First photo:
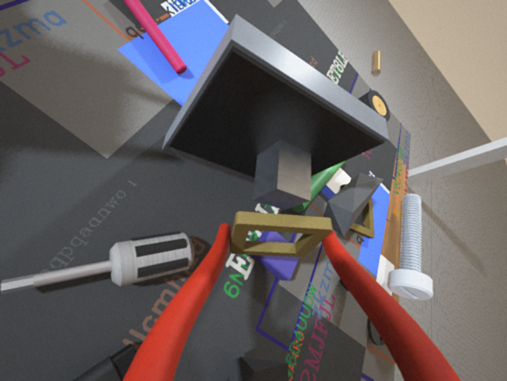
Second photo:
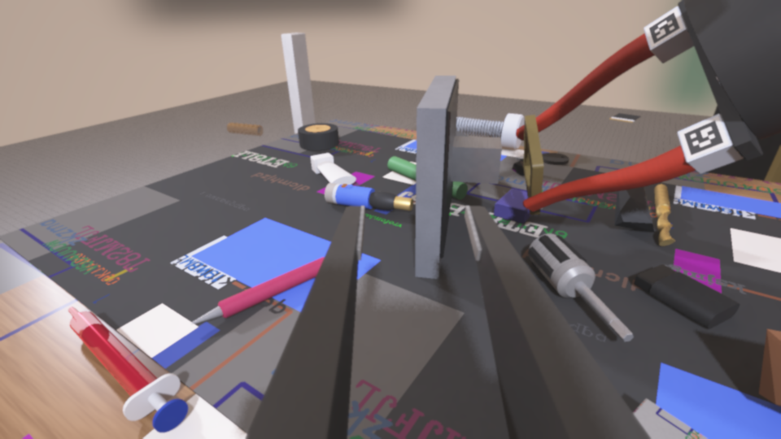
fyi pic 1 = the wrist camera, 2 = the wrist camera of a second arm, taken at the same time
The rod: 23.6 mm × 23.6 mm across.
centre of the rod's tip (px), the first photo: [280, 200]
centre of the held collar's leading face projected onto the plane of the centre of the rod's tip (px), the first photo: [276, 201]
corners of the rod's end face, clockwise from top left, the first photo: [252, 200], [277, 188], [310, 200], [284, 210]
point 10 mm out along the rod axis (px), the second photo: [514, 161]
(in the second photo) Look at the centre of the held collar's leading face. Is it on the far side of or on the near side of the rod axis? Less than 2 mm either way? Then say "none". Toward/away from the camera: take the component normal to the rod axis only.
none
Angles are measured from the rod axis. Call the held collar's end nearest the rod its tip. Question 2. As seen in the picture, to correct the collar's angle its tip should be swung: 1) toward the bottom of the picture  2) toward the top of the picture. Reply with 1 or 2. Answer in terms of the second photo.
2
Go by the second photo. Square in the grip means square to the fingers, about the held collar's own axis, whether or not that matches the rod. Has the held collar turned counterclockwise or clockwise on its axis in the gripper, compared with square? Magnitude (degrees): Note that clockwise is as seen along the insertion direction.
clockwise, 11°
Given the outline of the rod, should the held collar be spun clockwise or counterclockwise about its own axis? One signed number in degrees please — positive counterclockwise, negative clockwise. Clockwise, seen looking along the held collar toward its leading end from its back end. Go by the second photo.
-25
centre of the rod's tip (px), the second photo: [499, 160]
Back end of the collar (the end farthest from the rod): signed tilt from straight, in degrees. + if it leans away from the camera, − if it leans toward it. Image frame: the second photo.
-3°
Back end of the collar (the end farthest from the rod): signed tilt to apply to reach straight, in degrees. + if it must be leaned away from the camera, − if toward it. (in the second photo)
3°
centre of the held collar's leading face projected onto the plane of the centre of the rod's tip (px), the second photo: [498, 165]
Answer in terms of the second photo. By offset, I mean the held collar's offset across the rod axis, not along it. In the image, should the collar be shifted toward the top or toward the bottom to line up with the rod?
Toward the top
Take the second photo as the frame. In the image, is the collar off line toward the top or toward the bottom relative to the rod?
Toward the bottom
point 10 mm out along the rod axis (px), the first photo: [280, 217]
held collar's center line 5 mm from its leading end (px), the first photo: [275, 240]
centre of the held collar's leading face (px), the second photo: [527, 166]
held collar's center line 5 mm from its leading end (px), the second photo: [535, 165]
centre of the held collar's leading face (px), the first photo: [274, 232]
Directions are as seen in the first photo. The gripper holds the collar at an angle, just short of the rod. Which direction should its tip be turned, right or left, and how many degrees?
Right, 5 degrees
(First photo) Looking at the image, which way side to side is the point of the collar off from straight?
Left
